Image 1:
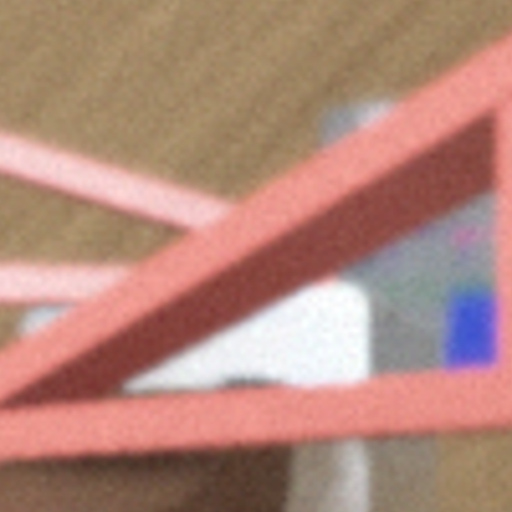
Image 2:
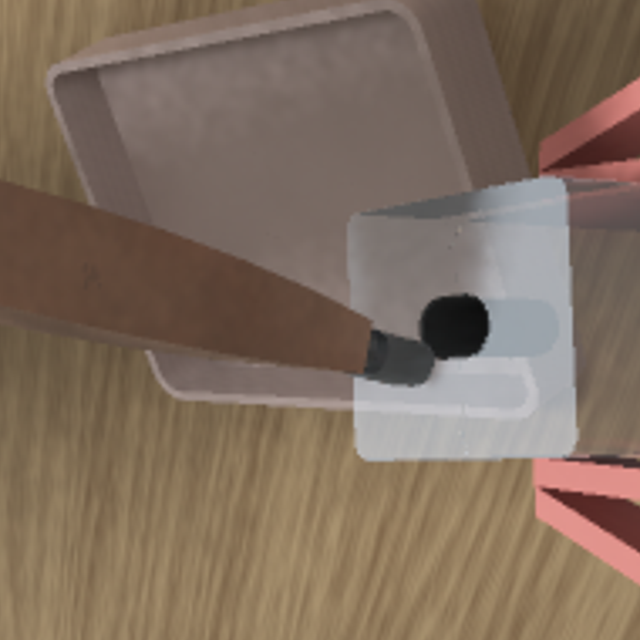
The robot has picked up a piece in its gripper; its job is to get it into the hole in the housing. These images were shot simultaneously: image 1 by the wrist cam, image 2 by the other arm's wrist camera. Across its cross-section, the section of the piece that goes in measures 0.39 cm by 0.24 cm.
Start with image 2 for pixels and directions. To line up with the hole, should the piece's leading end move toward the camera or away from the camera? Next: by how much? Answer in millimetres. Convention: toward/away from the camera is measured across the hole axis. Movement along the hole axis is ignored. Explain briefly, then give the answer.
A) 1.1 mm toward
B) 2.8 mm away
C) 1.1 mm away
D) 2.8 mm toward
Leading end at (407, 364), hole at (453, 327)
Gap along the axis ≈ 0.4 mm
Pushed straight in, it lands at (413, 364)
Its miss has a component of 39.8 px away from the camera
Scale that way ≈ 14.33 px/mm
Offset = 39.8 / 14.33 = 2.8 mm
=> D

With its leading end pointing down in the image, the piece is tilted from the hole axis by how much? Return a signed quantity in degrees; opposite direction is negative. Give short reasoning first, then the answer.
Leading end at (407, 364)
20 mm back along its center line: (90, 281)
If it were straight, that would be at (84, 360)
The difference has a component of 79.6 px up in the image
At about 21.49 px/mm, that's 79.6 / 21.49 = 3.7 mm
Its tail end leans asin(3.7 / 20) = 11° that way, so its leading end points down in the image
=> 11

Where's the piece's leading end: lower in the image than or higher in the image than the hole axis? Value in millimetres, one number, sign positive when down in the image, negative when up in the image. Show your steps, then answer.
Leading end at (407, 364), hole at (453, 327)
Gap along the axis ≈ 0.4 mm
Pushed straight in, it lands at (413, 364)
Its miss has a component of 37.7 px down in the image
Scale that way ≈ 19.56 px/mm
Offset = 37.7 / 19.56 = 1.9 mm
=> 1.9

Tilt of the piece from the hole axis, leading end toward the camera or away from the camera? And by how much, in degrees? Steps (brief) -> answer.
If it were straight, the piece would be seen about 46° from end-on
It's seen about 47° from end-on
Its tail end leans 47 - 46 = 1° away from the camera, so its leading end points toward the camera
=> 1° toward

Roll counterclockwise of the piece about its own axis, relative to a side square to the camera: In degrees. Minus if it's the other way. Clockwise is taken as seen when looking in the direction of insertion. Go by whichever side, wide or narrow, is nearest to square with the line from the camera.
8
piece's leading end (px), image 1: (255, 402)
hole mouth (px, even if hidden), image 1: (189, 442)
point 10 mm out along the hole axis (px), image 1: (138, 436)
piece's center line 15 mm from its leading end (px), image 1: (181, 456)
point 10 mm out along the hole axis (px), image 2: (299, 323)
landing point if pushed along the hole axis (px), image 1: (257, 402)

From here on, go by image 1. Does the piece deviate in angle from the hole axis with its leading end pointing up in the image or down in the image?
up
